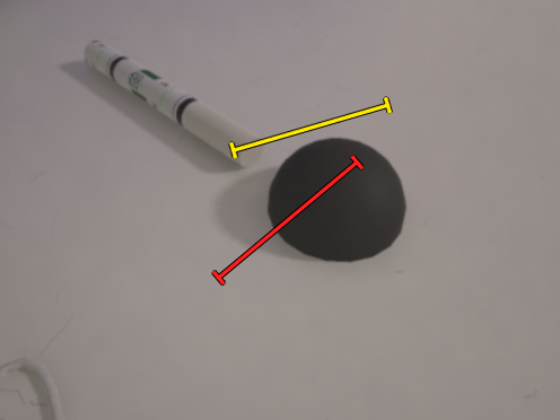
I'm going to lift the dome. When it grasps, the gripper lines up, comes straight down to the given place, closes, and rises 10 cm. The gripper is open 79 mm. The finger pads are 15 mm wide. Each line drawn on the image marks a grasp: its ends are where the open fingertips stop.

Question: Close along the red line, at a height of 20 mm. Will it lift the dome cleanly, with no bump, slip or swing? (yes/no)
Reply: no
